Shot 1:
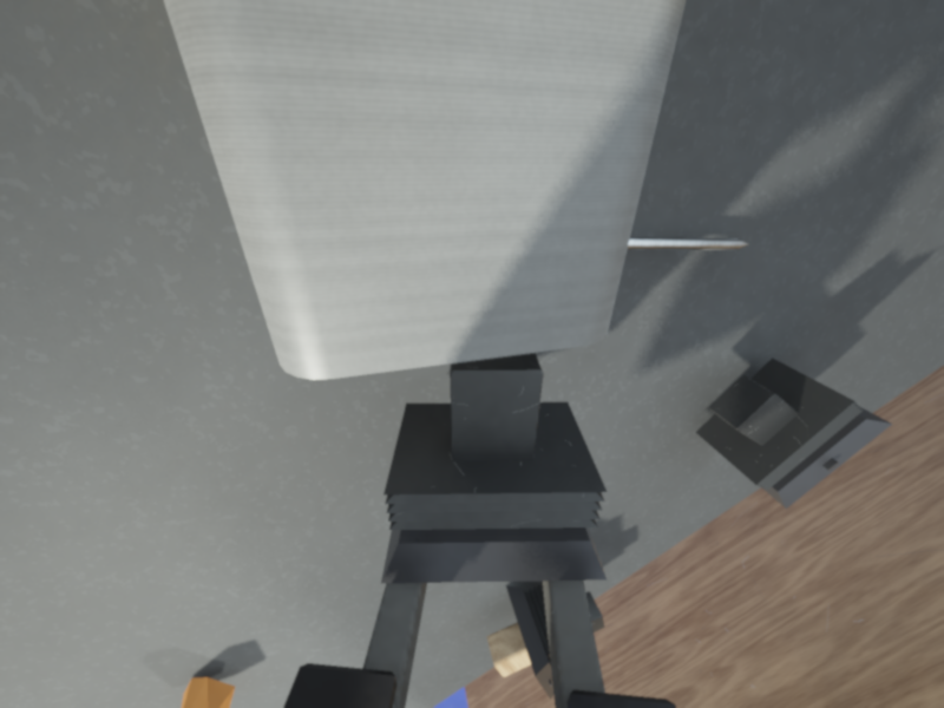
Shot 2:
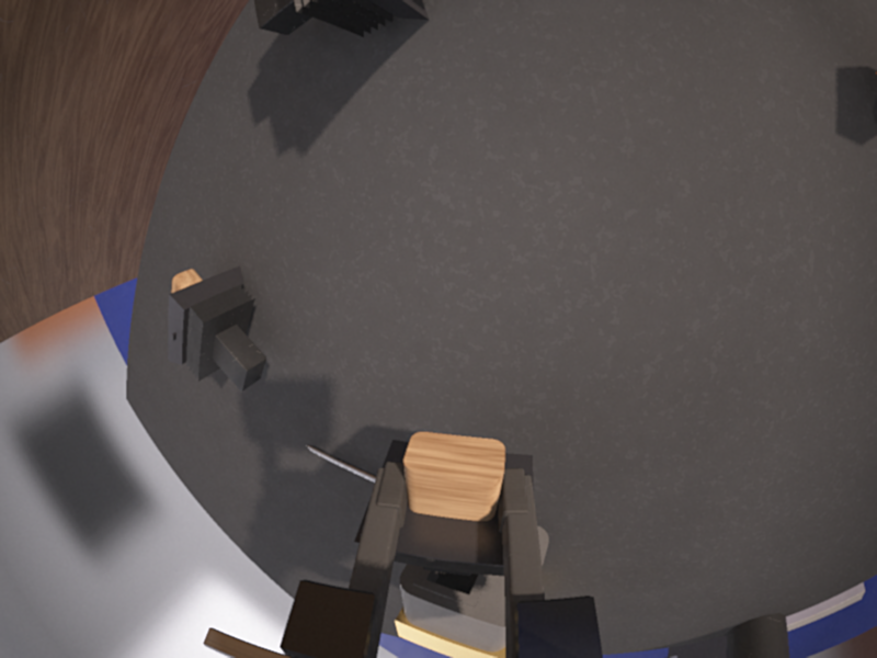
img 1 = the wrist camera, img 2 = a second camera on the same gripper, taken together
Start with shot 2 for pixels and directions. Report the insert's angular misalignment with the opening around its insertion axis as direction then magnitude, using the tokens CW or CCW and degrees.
CCW 14
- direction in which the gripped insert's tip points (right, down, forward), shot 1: [0.01, -0.88, -0.47]
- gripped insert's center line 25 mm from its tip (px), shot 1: [491, 437]
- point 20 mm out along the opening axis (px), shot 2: [456, 554]
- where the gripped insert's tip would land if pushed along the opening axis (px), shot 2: [448, 568]
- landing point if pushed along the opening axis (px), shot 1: [496, 315]
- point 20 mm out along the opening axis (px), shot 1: [480, 396]
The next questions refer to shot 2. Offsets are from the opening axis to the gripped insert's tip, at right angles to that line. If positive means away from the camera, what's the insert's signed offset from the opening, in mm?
+2.9 mm
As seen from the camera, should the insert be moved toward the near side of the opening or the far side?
near
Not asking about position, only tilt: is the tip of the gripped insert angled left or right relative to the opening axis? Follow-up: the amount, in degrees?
0°
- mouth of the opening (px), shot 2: [454, 574]
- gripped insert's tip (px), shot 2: [449, 558]
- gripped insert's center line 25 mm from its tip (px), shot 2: [450, 532]
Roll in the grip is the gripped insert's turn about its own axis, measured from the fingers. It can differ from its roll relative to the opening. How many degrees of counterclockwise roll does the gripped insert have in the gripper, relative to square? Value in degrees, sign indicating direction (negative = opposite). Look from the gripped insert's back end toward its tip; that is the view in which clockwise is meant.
-5
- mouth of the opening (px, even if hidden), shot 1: [483, 321]
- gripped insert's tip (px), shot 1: [494, 354]
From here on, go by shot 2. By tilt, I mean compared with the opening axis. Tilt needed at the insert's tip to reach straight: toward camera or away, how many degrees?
Toward, 3°
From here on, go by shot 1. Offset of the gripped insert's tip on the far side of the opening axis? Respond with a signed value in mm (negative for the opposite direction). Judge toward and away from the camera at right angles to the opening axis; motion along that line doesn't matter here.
3.0
